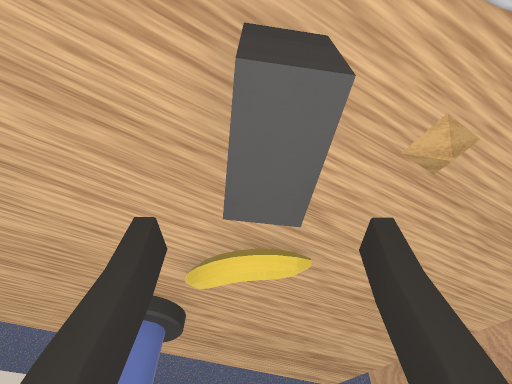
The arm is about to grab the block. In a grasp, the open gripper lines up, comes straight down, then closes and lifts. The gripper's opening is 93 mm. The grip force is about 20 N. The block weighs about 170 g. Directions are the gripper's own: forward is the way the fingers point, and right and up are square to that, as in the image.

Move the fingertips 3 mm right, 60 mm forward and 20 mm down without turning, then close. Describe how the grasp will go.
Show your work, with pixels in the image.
Open fingertips: [197, 184] and [336, 185]
Their height above the table: 13 mm
Way in: clear.
The fingers overlap it by 43 mm from their tips.
They meet a corner or a slope.
That's too steep for friction to hold.
Answer: It slips out as the fingers close.
